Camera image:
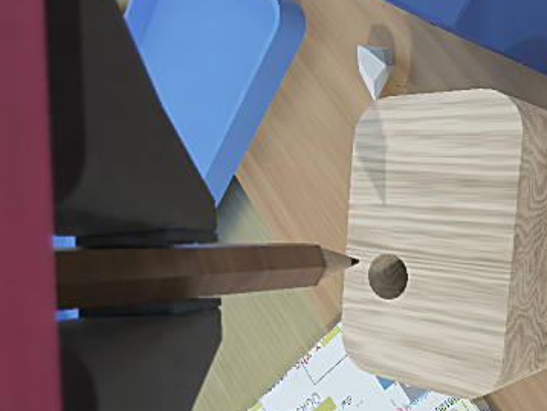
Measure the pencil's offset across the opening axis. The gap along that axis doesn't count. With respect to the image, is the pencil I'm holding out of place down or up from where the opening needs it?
up
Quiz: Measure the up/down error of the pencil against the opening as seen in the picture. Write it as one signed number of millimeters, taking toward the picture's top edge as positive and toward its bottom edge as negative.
+4 mm
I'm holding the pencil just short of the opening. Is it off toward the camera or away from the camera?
It's off toward the camera.
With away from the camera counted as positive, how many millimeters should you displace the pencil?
4 mm
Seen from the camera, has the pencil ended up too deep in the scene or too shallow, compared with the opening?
Too shallow
